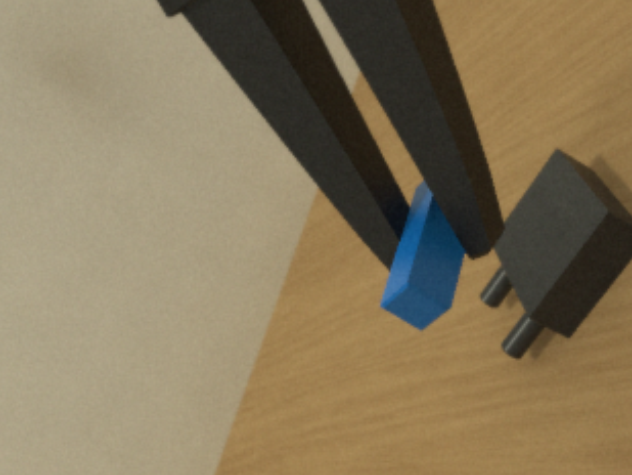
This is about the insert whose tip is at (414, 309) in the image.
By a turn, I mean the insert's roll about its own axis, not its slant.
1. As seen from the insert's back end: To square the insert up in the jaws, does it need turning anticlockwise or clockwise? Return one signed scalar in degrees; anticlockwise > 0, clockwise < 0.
20
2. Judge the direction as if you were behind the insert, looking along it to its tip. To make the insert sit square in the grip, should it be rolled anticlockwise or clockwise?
Anticlockwise
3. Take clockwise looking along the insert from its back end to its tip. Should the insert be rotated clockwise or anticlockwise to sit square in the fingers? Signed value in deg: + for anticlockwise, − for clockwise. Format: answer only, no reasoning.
20
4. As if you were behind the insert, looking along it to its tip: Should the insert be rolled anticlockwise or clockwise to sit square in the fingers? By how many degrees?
20° anticlockwise
